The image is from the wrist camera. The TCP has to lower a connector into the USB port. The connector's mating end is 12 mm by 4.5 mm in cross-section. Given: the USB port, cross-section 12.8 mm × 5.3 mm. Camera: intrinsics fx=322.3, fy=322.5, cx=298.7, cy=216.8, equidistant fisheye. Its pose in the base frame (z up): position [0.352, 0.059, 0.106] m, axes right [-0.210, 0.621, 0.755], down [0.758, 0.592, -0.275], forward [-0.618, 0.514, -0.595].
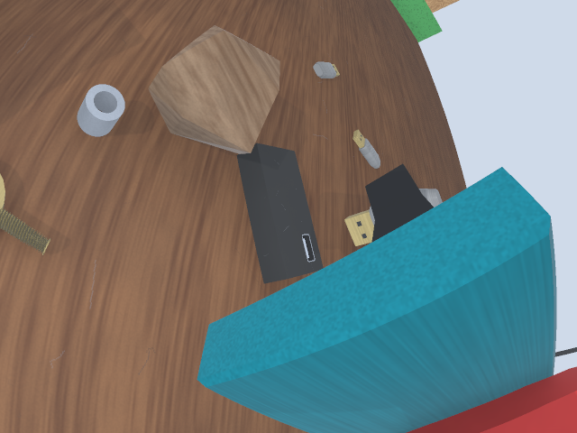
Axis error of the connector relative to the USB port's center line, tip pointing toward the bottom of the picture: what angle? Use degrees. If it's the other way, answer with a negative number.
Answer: 0
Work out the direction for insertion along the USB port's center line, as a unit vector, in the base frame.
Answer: [0.00, 0.00, -1.00]
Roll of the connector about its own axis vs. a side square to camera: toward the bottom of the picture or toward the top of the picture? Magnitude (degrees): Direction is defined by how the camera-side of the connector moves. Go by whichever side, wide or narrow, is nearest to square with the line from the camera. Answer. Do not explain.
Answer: down, 14°
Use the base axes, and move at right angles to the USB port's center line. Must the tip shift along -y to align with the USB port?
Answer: no
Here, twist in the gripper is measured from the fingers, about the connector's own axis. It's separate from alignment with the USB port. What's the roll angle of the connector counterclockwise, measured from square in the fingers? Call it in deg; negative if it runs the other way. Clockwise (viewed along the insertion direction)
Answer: -27
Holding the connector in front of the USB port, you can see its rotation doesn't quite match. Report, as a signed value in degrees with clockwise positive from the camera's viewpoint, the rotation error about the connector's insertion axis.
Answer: -18 degrees
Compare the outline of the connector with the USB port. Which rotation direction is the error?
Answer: Counterclockwise
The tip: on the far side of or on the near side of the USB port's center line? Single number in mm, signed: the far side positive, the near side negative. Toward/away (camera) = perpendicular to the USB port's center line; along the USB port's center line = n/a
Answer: -9.7
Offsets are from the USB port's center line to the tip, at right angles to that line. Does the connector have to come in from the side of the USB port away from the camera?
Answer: No
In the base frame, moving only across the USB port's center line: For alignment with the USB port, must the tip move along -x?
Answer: yes
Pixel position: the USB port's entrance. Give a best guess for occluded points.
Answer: [308, 247]
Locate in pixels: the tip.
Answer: [351, 231]
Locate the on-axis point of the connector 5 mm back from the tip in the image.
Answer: [362, 228]
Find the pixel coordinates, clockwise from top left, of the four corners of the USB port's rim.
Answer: [302, 235], [308, 234], [314, 259], [308, 261]
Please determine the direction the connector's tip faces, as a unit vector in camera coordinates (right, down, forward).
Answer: [-0.76, 0.27, 0.59]
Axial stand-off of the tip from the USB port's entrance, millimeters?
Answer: 30.5 mm
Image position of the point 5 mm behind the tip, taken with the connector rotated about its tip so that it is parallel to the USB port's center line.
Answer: [362, 228]
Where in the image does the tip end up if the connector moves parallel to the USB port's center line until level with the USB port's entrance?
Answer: [295, 248]
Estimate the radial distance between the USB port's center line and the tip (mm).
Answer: 9.8 mm
